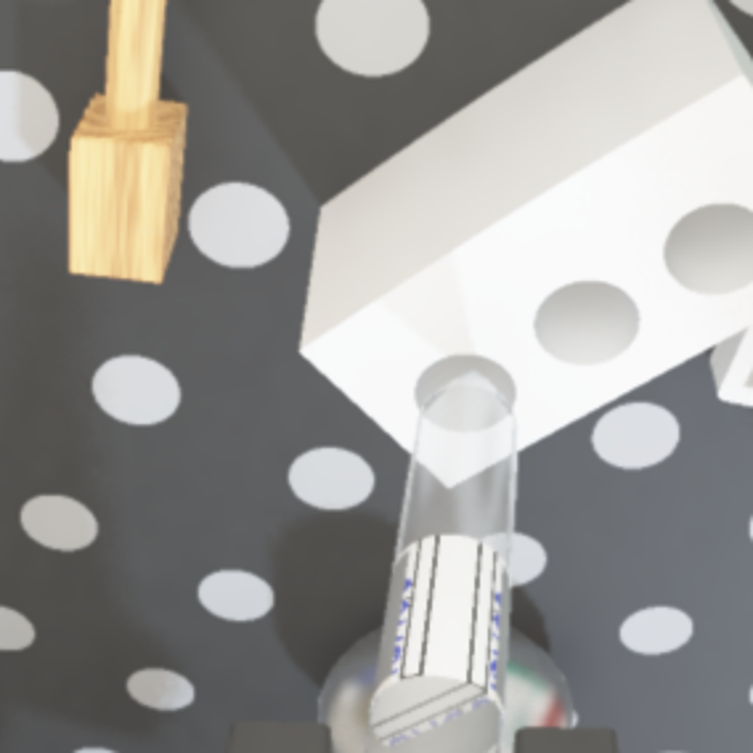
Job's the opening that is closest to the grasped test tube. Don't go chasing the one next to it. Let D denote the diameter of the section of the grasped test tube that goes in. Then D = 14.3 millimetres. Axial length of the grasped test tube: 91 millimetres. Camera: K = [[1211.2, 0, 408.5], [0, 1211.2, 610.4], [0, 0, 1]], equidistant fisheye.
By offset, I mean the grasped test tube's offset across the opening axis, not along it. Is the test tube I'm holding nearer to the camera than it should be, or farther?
It's nearer than it should be.
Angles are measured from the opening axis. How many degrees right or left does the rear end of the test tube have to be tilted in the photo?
4.0° right.
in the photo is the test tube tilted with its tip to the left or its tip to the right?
right
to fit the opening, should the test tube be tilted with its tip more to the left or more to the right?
left
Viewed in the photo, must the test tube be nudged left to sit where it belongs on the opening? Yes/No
Yes
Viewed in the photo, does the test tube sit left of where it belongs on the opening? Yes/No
No
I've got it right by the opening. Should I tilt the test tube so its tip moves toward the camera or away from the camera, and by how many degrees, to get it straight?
Tip toward the camera, 6.6°
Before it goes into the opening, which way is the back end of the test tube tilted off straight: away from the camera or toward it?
The back end is tilted 6.6° toward the camera.
